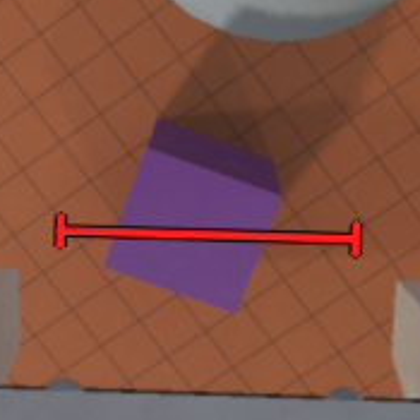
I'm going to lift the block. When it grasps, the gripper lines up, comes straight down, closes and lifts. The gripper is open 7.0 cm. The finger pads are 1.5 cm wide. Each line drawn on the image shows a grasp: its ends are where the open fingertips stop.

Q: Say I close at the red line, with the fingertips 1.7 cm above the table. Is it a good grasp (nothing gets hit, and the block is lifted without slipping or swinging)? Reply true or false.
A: true
